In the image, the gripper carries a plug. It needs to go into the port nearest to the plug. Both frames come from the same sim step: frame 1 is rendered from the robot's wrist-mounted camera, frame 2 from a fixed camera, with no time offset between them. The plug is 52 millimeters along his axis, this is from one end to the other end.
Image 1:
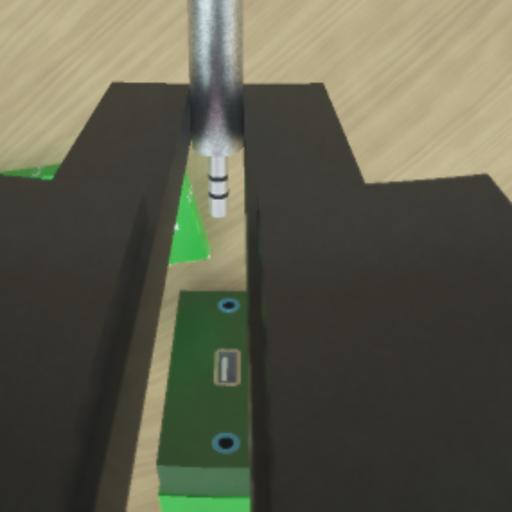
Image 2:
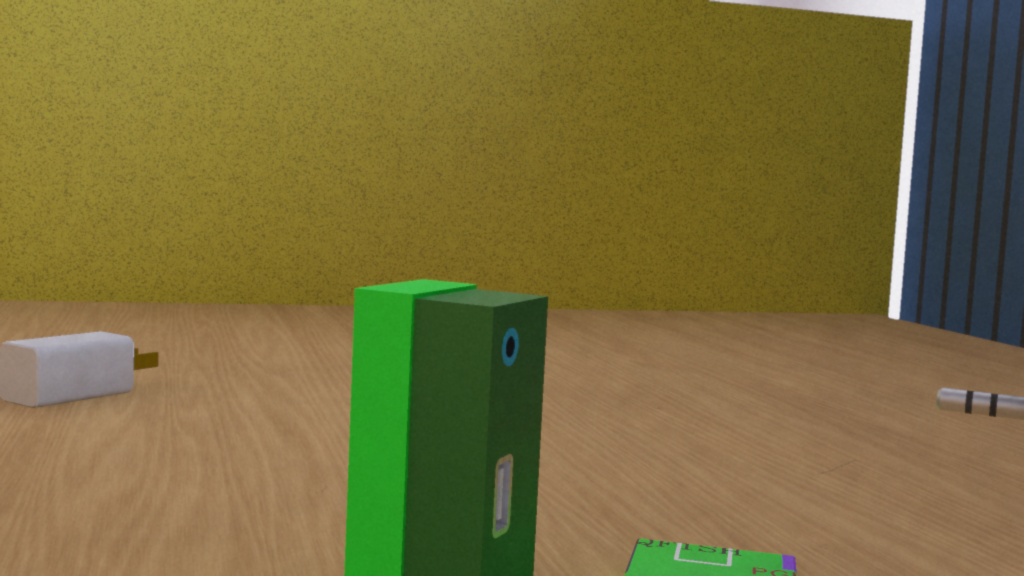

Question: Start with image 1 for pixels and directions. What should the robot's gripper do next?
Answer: It's lined up and straight, so guide it straight in.
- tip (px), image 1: (219, 214)
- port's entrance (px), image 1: (225, 443)
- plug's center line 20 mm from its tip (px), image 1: (216, 112)
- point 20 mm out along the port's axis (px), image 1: (224, 398)
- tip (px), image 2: (937, 398)
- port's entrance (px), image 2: (510, 346)
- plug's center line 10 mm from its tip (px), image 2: (1006, 406)
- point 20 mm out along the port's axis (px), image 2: (613, 359)
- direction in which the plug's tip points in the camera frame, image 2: [-0.91, -0.09, 0.41]
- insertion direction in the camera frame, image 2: [-0.90, -0.09, 0.42]
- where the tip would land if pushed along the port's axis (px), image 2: (510, 347)
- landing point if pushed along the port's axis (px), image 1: (225, 442)
